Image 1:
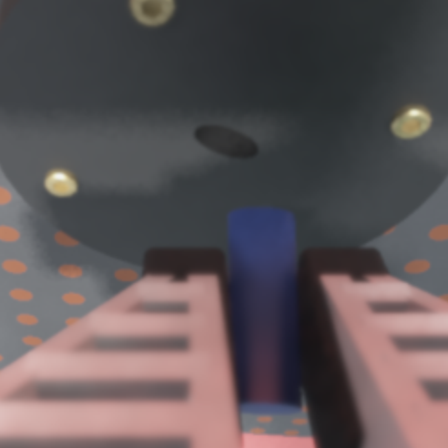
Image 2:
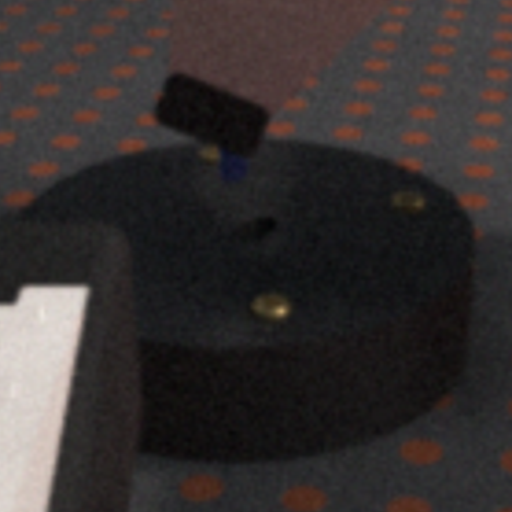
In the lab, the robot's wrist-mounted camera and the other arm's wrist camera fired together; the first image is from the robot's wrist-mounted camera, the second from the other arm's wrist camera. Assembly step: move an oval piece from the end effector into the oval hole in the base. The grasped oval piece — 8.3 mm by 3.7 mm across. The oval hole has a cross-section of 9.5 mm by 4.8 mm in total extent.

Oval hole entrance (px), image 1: (226, 142)
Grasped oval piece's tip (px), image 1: (261, 216)
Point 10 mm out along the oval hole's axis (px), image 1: (226, 201)
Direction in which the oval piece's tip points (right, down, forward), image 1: [0.04, -0.90, 0.44]
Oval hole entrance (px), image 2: (253, 230)
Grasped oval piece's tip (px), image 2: (234, 170)
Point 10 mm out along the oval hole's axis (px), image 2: (252, 161)
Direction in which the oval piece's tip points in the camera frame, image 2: [0.04, 0.85, 0.52]
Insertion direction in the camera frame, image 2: [0.00, 0.85, 0.53]
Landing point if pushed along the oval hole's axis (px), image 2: (235, 244)
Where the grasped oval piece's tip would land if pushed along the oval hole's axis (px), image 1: (259, 152)
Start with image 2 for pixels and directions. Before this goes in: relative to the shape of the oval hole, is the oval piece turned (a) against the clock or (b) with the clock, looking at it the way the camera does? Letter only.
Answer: a
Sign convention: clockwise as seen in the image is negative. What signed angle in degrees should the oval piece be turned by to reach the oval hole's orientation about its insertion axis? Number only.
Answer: -26.3
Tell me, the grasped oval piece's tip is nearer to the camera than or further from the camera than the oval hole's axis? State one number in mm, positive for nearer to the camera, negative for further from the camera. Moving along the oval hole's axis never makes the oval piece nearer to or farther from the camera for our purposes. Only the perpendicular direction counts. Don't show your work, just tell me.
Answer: +4
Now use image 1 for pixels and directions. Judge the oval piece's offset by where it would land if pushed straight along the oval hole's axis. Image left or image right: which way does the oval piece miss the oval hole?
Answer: Image right
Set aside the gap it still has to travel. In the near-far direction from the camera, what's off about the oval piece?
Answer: It's too far from the camera.
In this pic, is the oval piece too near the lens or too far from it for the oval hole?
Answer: Too far
